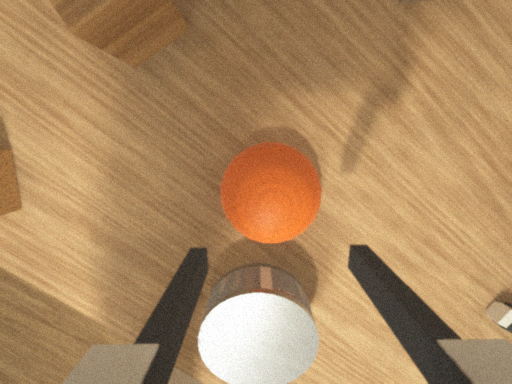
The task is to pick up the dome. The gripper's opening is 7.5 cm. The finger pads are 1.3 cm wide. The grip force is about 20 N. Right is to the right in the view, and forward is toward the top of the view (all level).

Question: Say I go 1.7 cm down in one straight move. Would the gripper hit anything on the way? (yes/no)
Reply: no
